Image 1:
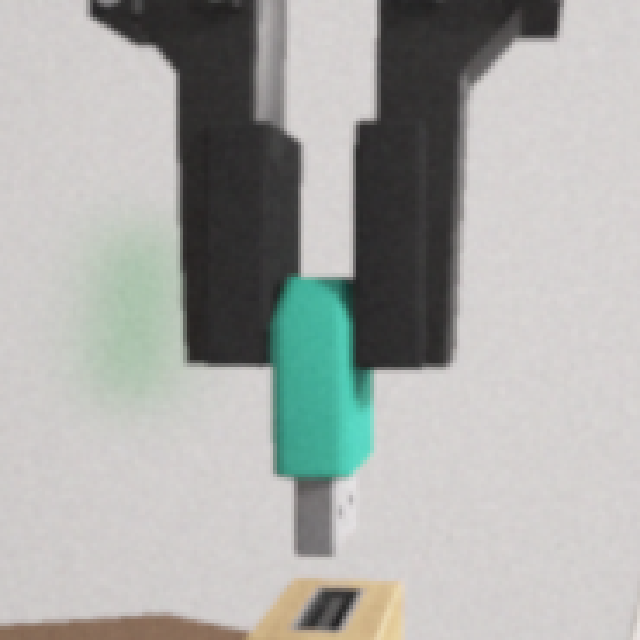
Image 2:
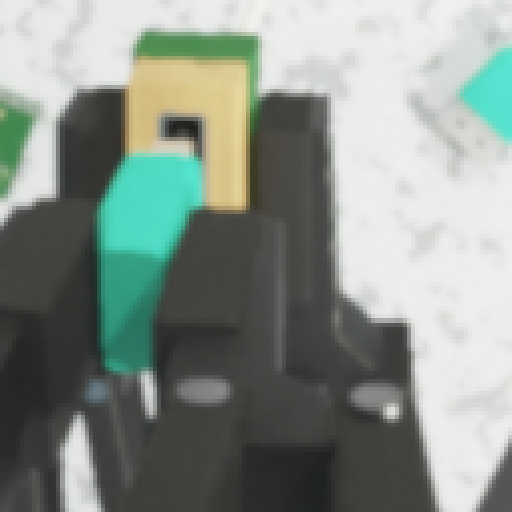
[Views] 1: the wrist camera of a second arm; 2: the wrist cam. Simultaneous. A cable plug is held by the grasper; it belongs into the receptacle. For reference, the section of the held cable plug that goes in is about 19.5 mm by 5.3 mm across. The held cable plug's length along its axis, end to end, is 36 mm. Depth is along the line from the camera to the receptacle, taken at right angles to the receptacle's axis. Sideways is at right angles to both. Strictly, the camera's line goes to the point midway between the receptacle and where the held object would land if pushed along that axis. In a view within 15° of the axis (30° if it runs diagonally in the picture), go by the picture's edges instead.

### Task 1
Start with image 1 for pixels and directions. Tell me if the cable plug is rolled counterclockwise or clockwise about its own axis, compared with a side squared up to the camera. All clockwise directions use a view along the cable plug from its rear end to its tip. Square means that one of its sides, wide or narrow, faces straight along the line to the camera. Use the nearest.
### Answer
clockwise
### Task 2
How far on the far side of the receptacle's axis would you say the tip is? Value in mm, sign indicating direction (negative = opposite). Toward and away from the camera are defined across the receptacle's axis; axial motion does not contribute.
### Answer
0
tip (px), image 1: (327, 540)
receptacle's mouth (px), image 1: (329, 608)
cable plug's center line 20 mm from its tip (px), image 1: (325, 395)
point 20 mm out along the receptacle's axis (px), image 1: (326, 467)
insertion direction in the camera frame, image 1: [0.00, 1.00, -0.05]
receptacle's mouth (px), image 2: (182, 178)
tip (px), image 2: (173, 202)
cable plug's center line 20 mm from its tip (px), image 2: (153, 258)
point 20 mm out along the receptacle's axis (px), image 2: (163, 229)
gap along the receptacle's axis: 10 mm
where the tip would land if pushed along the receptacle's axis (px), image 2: (182, 178)
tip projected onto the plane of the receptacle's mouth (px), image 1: (329, 608)
